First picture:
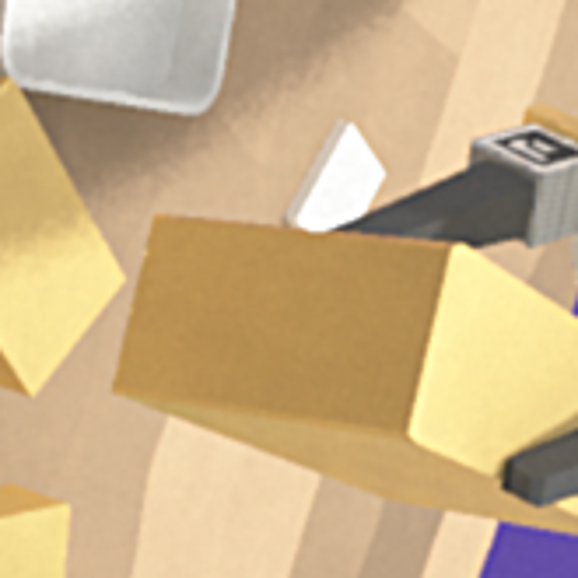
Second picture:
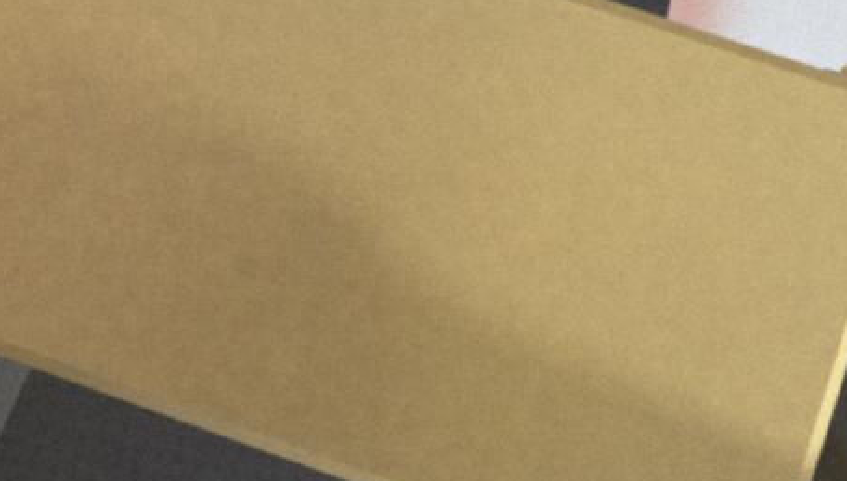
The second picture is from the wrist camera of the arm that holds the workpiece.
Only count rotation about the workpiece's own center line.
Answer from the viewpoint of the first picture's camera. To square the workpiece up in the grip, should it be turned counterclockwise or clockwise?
clockwise
